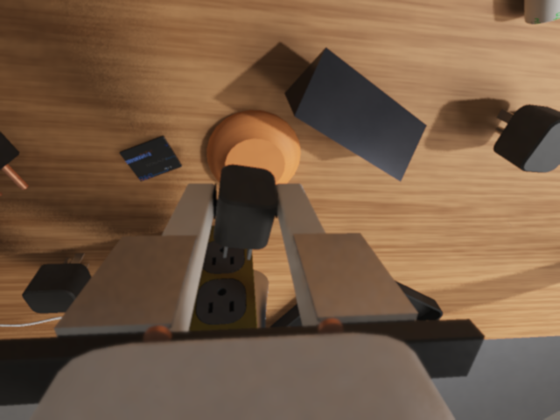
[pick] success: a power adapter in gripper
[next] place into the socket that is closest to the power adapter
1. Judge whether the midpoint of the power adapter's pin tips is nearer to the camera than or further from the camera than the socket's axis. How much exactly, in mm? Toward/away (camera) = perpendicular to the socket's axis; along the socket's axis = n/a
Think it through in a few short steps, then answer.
Tip at (237, 247), socket at (221, 299)
Gap along the axis ≈ 42.3 mm
Pushed straight in, it lands at (238, 294)
Its miss has a component of 3.1 px further from the camera
Scale that way ≈ 1.34 px/mm
Offset = 3.1 / 1.34 = 2.3 mm
=> Further, 2.3 mm
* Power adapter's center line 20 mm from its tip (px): (242, 220)
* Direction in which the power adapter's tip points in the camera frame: [-0.20, 0.78, 0.59]
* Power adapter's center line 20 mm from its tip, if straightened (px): (236, 220)
